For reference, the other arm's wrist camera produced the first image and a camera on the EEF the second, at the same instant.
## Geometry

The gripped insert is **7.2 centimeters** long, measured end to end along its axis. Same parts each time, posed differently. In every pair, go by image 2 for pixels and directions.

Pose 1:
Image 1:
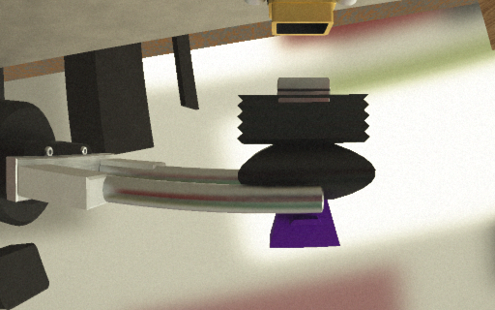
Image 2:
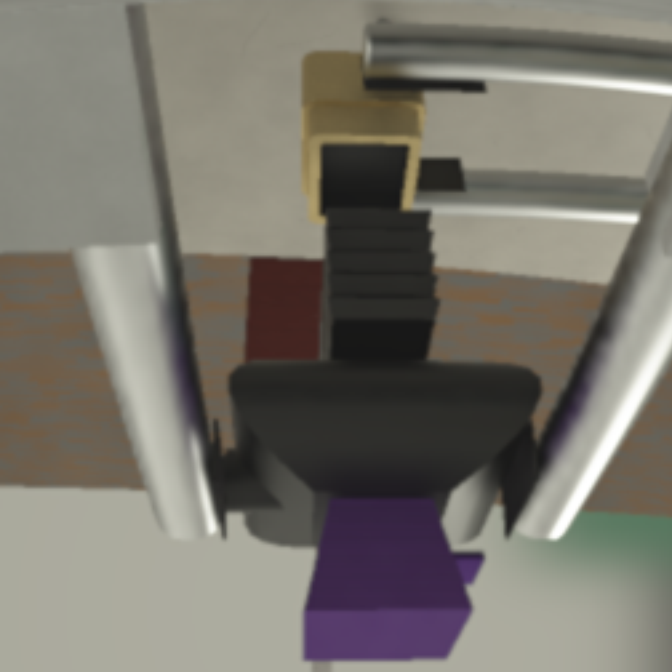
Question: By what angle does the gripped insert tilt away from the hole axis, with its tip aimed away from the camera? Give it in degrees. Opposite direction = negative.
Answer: 0

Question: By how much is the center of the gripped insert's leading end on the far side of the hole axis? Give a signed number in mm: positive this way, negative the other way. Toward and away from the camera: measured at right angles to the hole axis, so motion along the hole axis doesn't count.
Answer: 0.0

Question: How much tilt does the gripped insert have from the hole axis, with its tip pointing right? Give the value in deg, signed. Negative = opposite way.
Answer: 0

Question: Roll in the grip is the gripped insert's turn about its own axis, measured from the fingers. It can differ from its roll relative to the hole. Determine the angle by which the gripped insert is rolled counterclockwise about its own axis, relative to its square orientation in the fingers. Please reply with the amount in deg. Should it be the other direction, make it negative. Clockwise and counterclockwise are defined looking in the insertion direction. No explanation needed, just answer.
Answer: 0

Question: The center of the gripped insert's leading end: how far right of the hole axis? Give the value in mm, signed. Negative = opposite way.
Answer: 0.0
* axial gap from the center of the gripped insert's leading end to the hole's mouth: 23.9 mm

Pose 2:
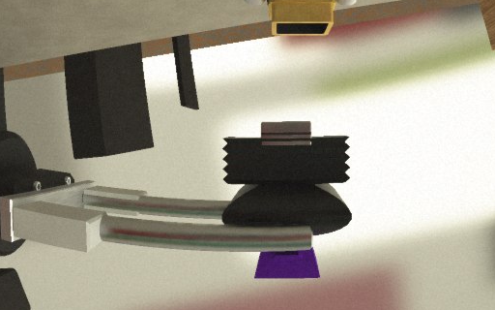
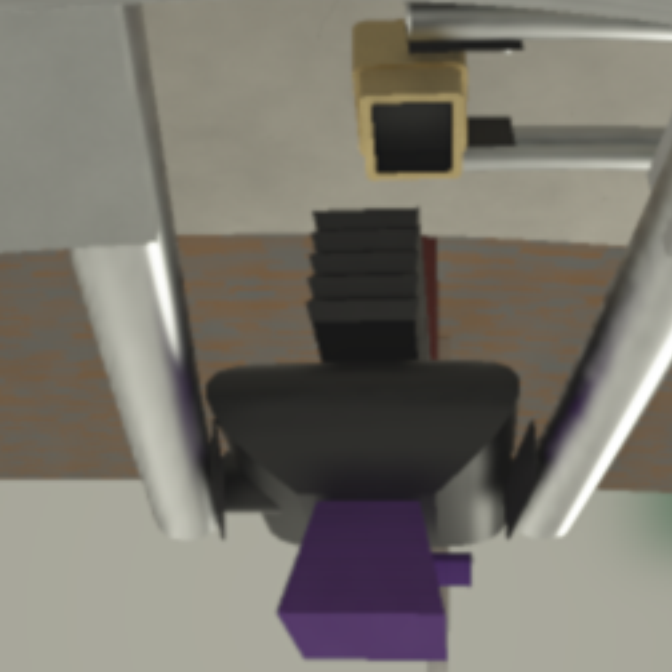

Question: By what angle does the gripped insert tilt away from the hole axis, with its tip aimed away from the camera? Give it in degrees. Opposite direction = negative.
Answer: -1

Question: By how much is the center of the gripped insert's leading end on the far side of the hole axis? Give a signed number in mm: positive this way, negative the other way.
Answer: -7.1

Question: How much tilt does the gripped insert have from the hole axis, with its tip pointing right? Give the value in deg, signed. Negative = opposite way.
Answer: 2

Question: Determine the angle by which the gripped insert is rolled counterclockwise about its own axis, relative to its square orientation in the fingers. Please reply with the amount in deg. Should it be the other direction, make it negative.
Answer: 9

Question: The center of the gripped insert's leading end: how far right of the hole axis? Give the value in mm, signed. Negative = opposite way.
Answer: -7.7
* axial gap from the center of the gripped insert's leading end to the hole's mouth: 41.8 mm

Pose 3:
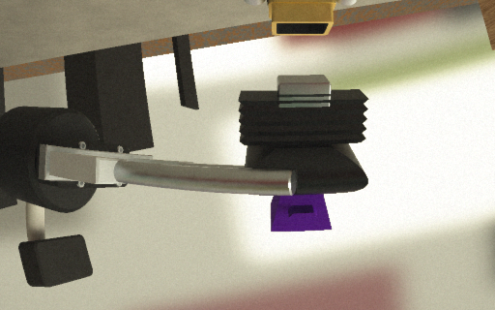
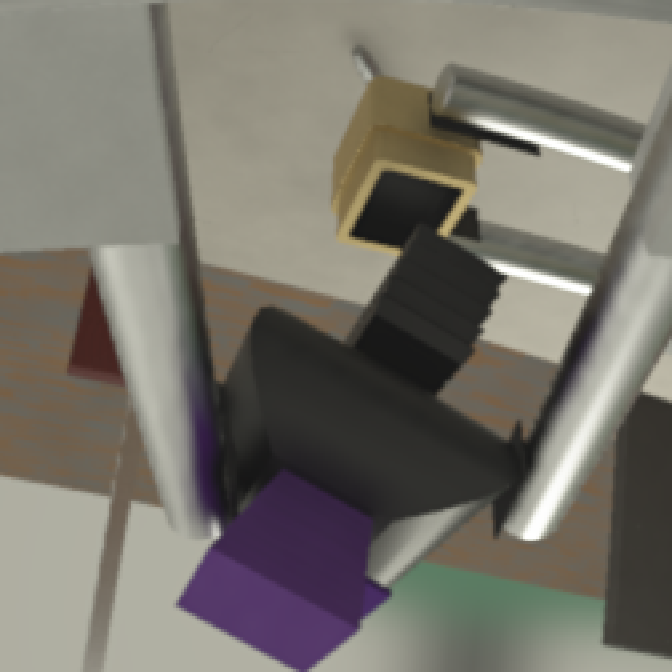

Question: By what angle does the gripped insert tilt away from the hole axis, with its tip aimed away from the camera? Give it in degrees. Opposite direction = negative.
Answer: 8

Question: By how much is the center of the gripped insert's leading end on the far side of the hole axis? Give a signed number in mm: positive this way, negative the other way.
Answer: 1.1

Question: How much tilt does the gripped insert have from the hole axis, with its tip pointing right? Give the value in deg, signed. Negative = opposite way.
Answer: 20

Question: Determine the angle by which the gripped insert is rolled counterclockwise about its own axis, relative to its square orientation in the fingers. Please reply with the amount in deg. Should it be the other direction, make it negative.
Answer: -18

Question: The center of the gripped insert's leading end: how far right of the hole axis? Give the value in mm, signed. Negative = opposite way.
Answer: 2.4
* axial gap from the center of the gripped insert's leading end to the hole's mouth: 23.6 mm

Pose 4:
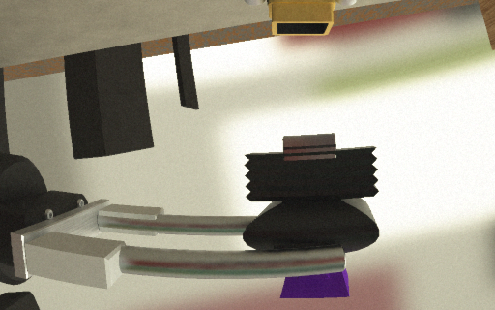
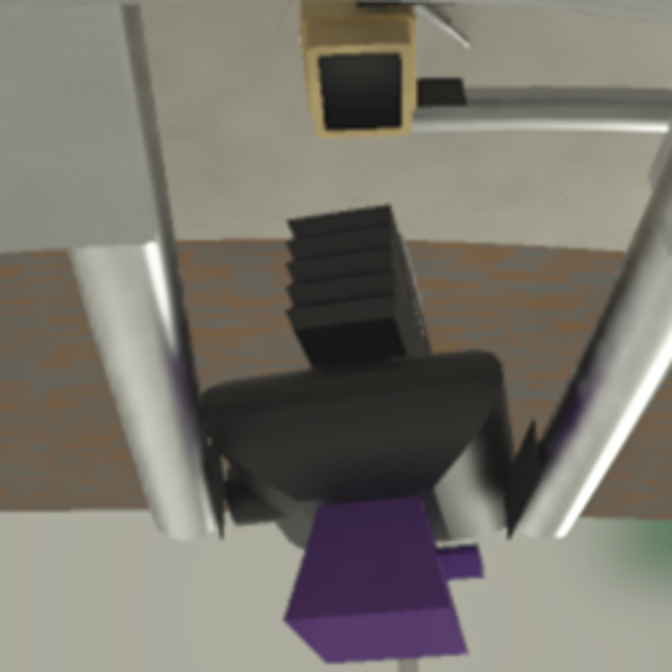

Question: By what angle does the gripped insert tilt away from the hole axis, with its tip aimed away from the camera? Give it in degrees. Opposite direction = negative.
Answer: -3

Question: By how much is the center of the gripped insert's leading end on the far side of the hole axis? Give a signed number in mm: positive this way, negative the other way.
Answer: 3.1

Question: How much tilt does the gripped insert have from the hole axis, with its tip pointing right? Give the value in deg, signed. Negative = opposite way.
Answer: 0

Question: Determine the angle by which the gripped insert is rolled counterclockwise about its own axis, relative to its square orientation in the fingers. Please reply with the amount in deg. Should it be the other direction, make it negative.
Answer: 15
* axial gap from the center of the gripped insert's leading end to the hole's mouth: 48.0 mm

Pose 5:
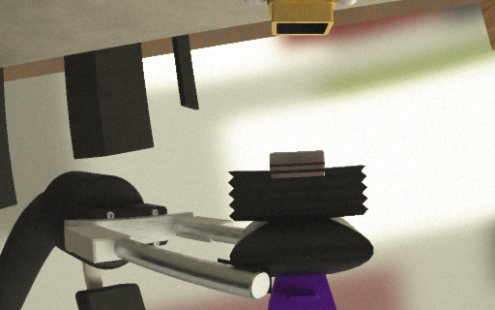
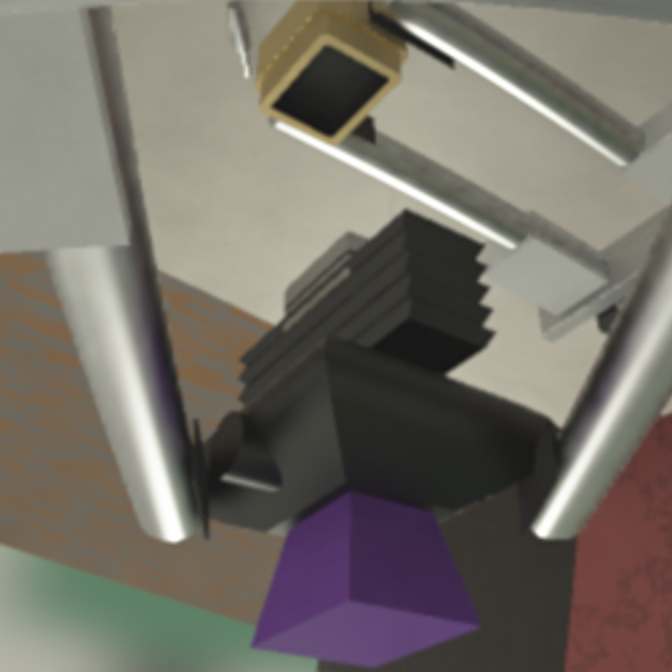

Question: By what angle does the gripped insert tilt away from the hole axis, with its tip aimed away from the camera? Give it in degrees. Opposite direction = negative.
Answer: -4

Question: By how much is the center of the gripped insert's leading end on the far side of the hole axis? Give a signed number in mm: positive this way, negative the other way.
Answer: -0.3

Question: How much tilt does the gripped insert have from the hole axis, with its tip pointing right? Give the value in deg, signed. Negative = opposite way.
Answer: -2

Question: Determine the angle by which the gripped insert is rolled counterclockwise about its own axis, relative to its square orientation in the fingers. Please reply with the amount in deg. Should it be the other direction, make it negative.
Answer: -32

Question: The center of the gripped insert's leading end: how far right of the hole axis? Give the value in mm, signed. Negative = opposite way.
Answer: 5.4
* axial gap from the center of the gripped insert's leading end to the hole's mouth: 55.5 mm
